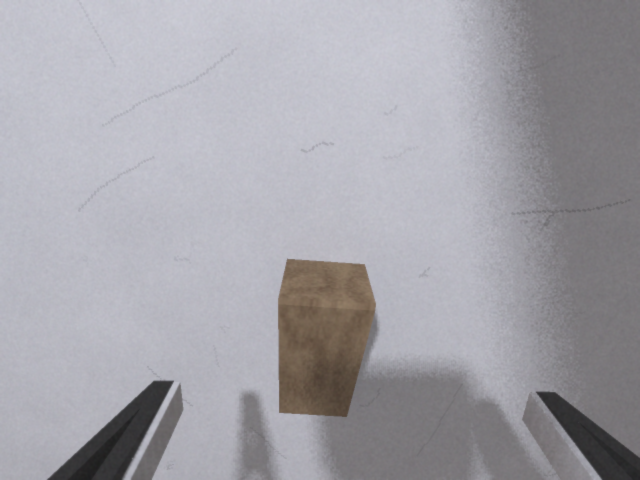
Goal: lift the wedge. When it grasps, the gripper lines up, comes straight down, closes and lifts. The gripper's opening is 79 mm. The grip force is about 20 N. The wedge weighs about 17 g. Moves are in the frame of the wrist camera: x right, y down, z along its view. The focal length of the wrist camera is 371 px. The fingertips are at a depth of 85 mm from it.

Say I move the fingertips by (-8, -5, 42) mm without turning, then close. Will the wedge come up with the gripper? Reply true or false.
true

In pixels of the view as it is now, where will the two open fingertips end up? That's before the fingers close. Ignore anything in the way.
(206, 329) and (435, 336)

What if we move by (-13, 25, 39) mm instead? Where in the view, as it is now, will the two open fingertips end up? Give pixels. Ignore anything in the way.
(186, 421) and (422, 428)

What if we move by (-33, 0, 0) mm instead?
(40, 395) and (384, 405)

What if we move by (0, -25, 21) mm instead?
(210, 275) and (484, 284)

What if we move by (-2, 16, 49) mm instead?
(227, 382) and (444, 388)

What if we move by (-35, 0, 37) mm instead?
(118, 348) and (358, 355)
